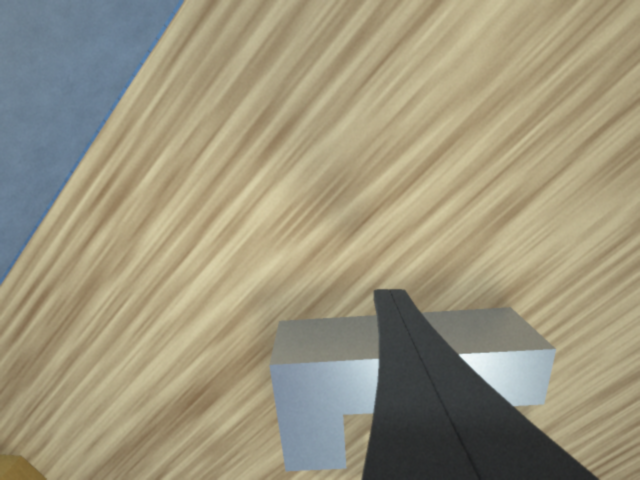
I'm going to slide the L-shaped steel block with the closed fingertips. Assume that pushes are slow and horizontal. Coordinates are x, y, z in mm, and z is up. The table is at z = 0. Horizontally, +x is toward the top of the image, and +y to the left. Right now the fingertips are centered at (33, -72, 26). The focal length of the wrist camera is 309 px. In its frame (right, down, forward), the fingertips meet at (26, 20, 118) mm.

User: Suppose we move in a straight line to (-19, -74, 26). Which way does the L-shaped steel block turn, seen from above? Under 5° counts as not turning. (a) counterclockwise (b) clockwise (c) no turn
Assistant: c

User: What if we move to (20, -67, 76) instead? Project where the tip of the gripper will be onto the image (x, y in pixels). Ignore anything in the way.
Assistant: (405, 443)

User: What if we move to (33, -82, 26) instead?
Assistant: (414, 292)
